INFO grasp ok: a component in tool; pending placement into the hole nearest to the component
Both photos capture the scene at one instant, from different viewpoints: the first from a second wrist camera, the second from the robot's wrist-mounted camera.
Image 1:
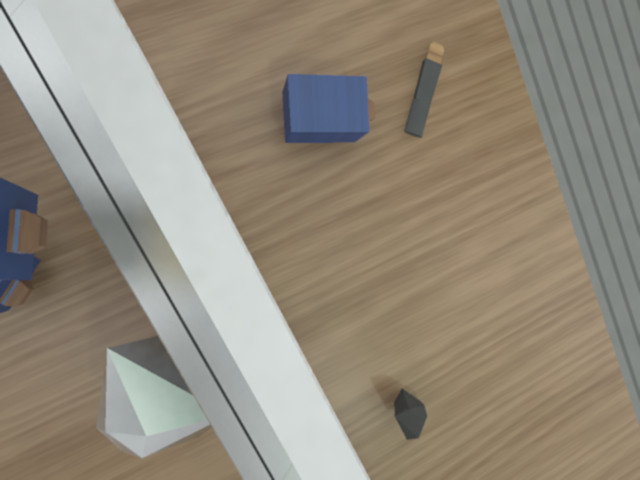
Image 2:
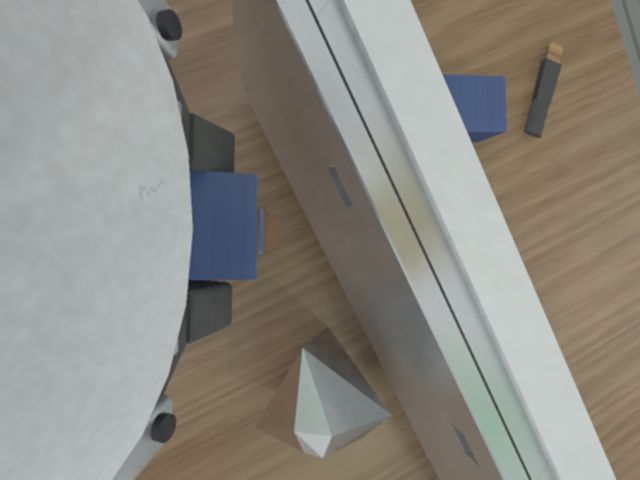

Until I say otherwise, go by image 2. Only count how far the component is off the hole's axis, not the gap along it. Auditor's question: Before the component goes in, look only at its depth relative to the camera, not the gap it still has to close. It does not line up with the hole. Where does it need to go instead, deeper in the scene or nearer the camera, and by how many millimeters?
Nearer the camera, 6.5 mm
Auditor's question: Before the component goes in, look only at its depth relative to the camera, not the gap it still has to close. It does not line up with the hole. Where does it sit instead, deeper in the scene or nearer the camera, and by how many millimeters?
Deeper in the scene, 6.5 mm
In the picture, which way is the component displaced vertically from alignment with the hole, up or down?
Down
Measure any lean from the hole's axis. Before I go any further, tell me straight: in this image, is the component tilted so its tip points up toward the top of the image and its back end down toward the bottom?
No
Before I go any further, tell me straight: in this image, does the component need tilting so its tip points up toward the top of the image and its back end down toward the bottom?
Yes
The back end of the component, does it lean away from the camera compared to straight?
No
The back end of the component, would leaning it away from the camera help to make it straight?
Yes
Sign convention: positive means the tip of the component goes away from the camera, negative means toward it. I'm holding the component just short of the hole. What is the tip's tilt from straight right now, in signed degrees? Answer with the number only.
3
